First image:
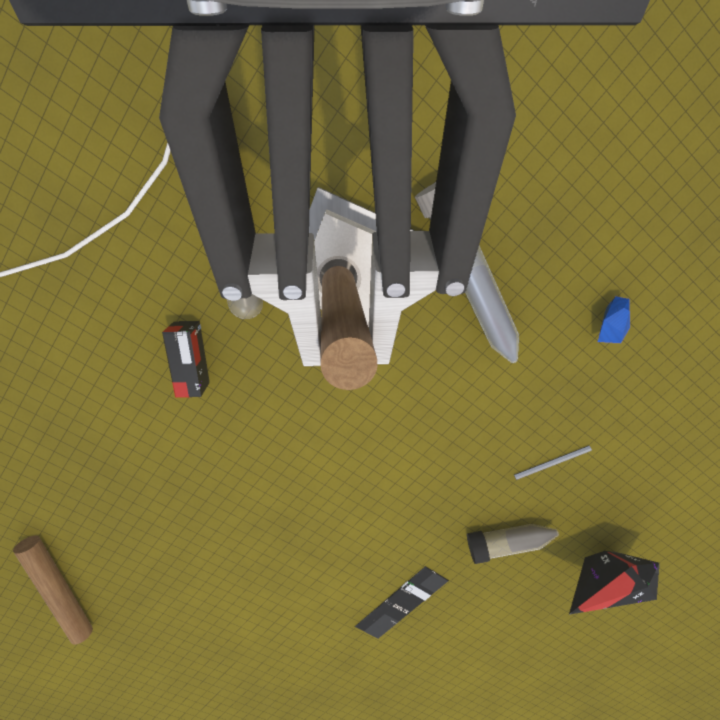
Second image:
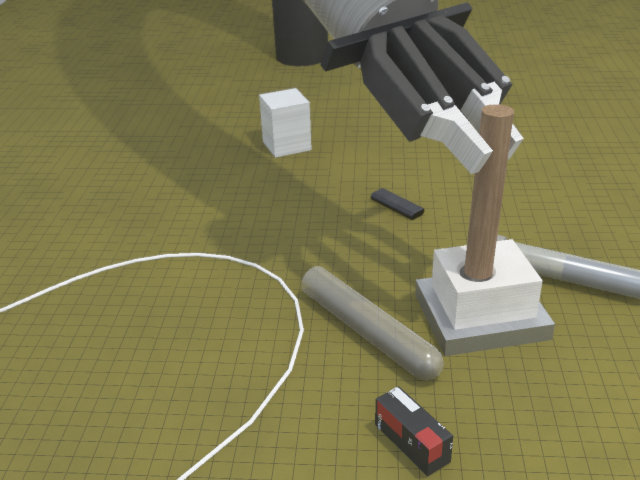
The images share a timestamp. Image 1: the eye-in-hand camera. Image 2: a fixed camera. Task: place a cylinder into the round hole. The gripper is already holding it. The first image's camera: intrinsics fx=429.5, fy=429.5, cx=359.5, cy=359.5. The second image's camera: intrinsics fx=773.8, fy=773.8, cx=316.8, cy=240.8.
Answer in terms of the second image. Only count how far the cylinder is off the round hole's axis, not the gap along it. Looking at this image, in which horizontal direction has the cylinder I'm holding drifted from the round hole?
To the right.
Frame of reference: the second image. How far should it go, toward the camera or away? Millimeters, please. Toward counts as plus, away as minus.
-1.2 mm
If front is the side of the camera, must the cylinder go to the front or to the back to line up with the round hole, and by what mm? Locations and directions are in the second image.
To the back, 1.2 mm.
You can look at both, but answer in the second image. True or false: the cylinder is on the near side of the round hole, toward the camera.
True
